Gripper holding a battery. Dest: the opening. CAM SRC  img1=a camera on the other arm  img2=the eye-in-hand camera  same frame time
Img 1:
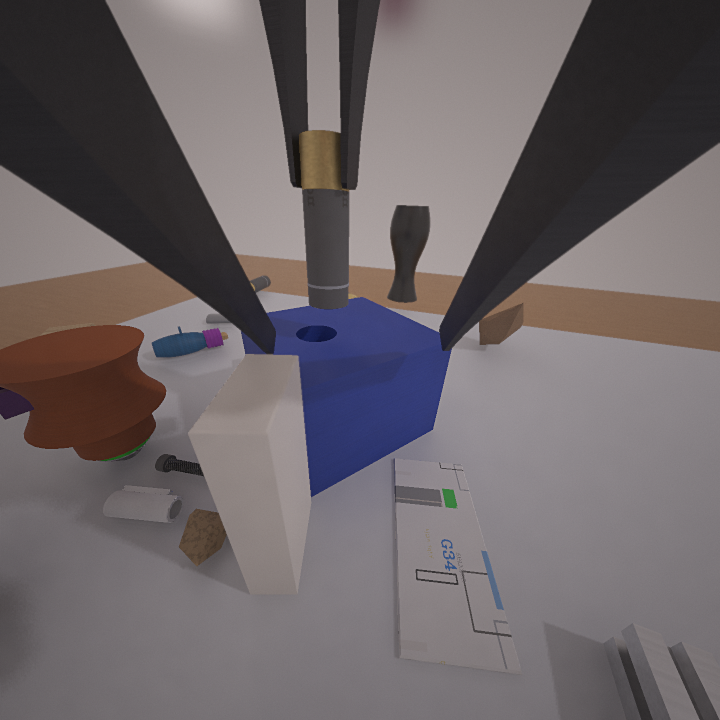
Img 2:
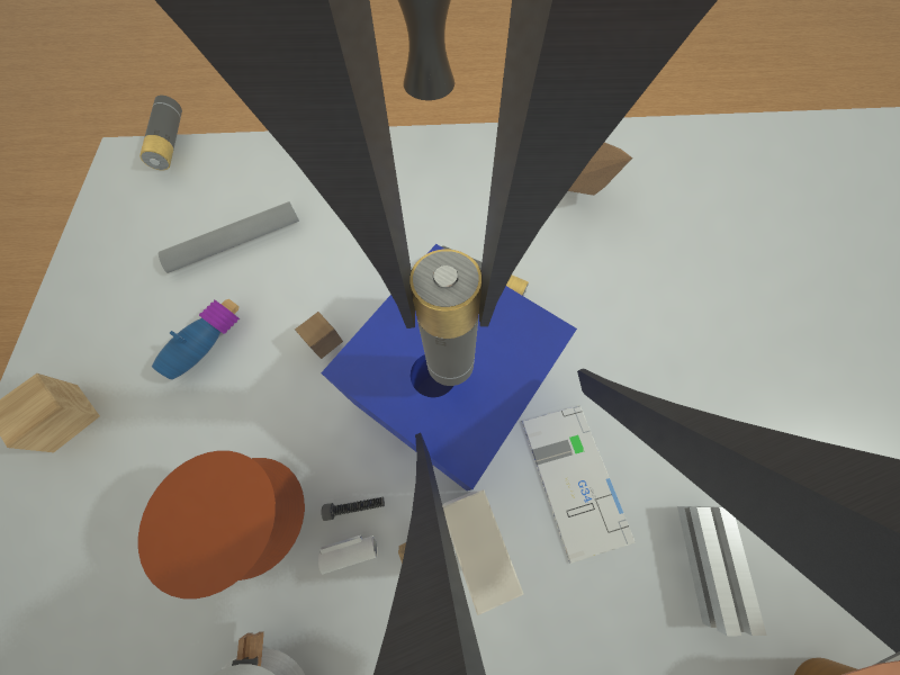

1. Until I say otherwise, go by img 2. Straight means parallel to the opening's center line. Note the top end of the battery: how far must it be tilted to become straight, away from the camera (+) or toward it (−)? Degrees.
-2°

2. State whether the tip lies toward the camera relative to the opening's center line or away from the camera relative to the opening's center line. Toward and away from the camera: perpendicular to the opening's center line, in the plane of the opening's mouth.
toward

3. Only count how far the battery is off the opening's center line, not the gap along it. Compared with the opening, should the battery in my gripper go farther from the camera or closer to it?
It should go farther from the camera.

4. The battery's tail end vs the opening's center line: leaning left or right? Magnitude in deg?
1° left

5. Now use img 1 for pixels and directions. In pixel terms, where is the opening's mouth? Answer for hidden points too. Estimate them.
(316, 333)

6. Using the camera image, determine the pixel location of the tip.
(328, 303)

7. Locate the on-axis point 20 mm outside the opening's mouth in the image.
(315, 299)

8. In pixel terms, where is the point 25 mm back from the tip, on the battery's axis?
(327, 253)

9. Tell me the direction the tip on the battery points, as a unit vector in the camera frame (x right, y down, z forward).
[-0.03, 0.89, 0.46]

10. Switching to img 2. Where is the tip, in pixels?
(450, 364)

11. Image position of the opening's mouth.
(433, 374)

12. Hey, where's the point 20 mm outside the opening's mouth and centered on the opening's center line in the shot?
(431, 361)

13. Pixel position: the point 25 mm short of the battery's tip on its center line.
(449, 341)

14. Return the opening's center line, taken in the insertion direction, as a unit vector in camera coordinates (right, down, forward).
[0.00, 0.38, 0.92]

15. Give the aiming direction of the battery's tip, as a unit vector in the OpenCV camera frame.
[0.02, 0.42, 0.91]

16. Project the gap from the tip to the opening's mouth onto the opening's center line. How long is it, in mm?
18.9 mm

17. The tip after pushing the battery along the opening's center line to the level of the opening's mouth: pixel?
(450, 376)

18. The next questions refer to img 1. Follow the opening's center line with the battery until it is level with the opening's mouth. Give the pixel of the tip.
(329, 336)
